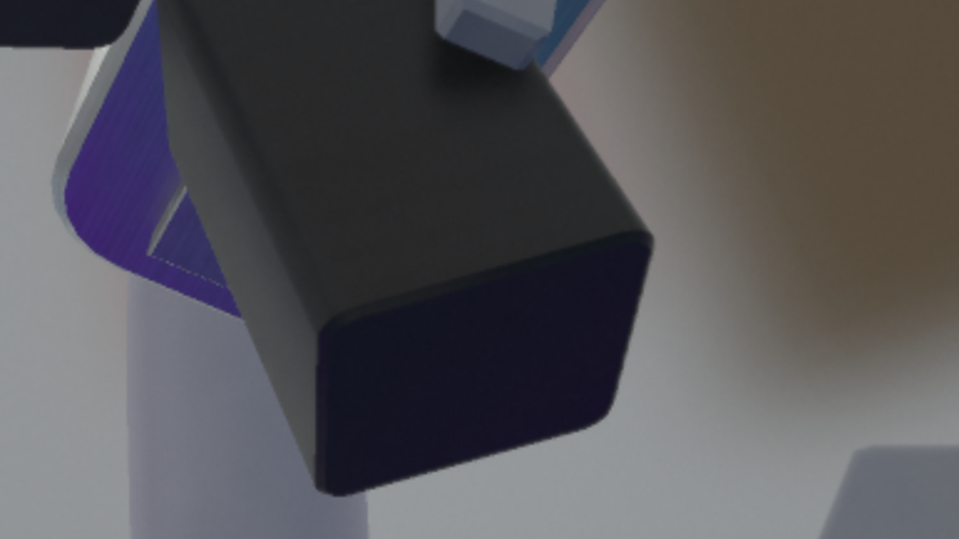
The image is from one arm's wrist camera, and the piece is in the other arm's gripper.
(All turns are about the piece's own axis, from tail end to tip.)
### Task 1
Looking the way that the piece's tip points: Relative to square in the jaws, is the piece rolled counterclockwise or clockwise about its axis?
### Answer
Clockwise
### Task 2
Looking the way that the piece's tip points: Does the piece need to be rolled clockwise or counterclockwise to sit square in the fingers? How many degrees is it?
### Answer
Counterclockwise, 27°
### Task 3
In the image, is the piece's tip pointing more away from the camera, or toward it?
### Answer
Toward
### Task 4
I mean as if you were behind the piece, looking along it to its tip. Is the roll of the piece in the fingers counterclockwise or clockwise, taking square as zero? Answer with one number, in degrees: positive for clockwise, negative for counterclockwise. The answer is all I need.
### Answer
+27
